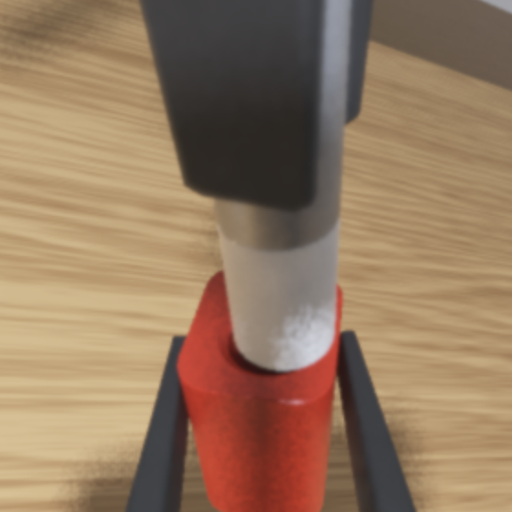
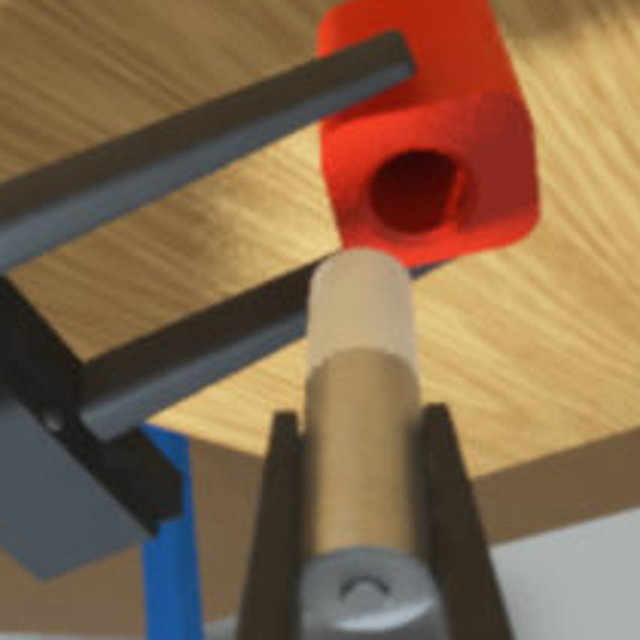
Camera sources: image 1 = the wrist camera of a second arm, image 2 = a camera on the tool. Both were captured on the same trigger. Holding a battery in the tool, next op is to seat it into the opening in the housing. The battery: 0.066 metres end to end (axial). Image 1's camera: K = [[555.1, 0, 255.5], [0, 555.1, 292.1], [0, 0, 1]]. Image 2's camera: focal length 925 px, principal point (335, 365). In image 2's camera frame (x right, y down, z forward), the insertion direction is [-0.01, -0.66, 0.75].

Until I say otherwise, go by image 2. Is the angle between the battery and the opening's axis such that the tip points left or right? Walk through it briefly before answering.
Tip at (361, 289)
50 mm back along its center line: (364, 501)
If it were straight, that would be at (374, 504)
The difference has a component of 9.4 px left
At about 7.13 px/mm, that's 9.4 / 7.13 = 1.3 mm
Its rear end leans asin(1.3 / 50) = 1° that way, so its tip points right
Answer: Right

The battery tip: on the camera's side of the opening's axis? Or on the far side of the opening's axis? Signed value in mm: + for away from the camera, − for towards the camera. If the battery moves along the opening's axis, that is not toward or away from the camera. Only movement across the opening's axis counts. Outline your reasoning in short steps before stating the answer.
Image 2: tip at (361, 289), opening at (418, 198)
Image 1: tip at (283, 330), opening at (268, 336)
Let g be the gap along the axis, d the offset away from image 2's camera, and s the offset to the right in image 2
s ≈ -12.2 mm
In image 2 it looks 14.2 mm out along the axis: 0.53 g + 0.85 d + 0.06 s = 14.2
In image 1 it looks 0.9 mm out along the axis: 0.66 g - 0.23 d + 0.72 s = 0.9
Solving: g = 17.1 mm, d = 6.9 mm
Answer: 6.9

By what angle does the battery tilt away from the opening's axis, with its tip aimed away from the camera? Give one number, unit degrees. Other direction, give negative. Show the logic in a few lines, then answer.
If it were straight, the battery would be seen about 37° from end-on
It's seen about 36° from end-on
Its rear end leans 37 - 36 = 1° towards the camera, so its tip points away from the camera
Answer: 1

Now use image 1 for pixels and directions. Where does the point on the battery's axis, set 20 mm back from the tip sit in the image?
(279, 247)

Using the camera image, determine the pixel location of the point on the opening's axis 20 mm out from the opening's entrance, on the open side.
(265, 269)

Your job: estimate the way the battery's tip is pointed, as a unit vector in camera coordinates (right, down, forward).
[0.07, 0.70, 0.71]

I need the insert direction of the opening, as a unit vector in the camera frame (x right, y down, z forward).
[0.05, 0.72, 0.70]

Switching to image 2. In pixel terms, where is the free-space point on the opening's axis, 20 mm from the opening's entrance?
(428, 260)

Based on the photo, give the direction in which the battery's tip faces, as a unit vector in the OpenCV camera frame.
[0.01, -0.66, 0.75]

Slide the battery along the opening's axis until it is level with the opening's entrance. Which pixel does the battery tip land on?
(358, 236)

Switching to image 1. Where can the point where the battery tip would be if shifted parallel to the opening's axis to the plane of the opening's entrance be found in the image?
(284, 386)

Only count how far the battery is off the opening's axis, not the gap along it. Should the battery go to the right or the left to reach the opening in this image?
The left

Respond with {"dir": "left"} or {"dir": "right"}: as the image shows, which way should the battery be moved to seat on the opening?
{"dir": "left"}

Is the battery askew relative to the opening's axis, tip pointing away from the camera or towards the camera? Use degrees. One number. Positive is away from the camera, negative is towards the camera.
1

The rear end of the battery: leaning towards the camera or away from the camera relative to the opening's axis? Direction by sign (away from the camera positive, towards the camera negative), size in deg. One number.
-1
